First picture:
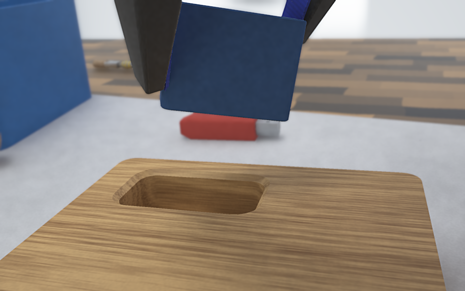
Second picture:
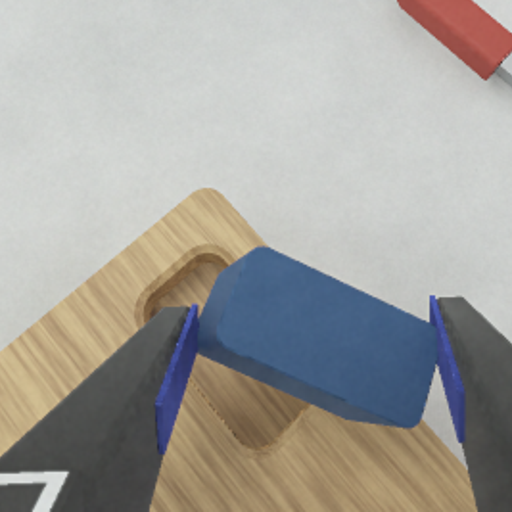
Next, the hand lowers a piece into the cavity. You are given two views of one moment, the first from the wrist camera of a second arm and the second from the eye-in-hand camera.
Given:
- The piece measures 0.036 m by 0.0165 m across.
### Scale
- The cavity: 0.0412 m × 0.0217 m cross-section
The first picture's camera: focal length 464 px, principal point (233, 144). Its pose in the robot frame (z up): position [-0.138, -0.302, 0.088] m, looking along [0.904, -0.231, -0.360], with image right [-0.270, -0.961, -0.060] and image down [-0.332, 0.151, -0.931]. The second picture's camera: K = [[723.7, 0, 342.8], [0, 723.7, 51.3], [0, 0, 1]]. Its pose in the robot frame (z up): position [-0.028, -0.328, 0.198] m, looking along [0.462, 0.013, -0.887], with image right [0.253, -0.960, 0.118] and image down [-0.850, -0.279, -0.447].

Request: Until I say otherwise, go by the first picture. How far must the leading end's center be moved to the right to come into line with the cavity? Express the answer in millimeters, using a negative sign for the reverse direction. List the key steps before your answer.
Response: Leading end at (222, 109), cavity at (191, 188)
Gap along the axis ≈ 22.5 mm
Pushed straight in, it lands at (228, 180)
Its miss has a component of 36.7 px to the right
Scale that way ≈ 3.34 px/mm
Offset = 36.7 / 3.34 = 11.0 mm
Final answer: -11.0
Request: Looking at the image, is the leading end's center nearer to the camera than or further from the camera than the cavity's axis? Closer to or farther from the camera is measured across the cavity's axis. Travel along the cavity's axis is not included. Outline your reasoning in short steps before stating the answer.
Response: Leading end at (222, 109), cavity at (191, 188)
Gap along the axis ≈ 22.5 mm
Pushed straight in, it lands at (228, 180)
Its miss has a component of 5.6 px further from the camera
Scale that way ≈ 1.46 px/mm
Offset = 5.6 / 1.46 = 3.8 mm
Final answer: Further
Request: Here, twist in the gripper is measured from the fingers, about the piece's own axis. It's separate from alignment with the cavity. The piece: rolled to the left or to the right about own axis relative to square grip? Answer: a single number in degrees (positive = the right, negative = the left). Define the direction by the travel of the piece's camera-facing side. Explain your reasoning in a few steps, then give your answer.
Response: Across its leading end, its midline runs from (159, 102) to (282, 115)
Square in the fingers, that would run from (165, 109) to (271, 109)
So it's rolled about 23° to the left
Final answer: -23
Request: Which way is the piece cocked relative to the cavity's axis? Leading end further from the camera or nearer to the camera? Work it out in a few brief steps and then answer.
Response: If it were straight, the piece would be seen about 73° from end-on
It's seen about 77° from end-on
Its tail end leans 77 - 73 = 4° further from the camera, so its leading end points nearer to the camera
Final answer: Nearer
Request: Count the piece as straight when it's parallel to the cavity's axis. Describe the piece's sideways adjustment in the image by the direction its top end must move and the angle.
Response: Left, 12°
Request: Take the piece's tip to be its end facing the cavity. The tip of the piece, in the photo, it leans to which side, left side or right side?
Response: left
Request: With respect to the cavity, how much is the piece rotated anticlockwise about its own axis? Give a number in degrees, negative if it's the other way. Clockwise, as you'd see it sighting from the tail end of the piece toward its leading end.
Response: 25
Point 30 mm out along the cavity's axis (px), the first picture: (181, 90)
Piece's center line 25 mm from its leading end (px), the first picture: (235, 19)
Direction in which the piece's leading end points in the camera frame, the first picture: [-0.15, 0.95, 0.29]
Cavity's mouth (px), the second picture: (231, 345)
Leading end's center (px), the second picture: (289, 343)
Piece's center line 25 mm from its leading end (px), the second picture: (330, 336)
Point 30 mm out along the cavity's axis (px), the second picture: (228, 331)
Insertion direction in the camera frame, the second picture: [-0.12, 0.45, 0.89]
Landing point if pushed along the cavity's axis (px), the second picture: (284, 352)
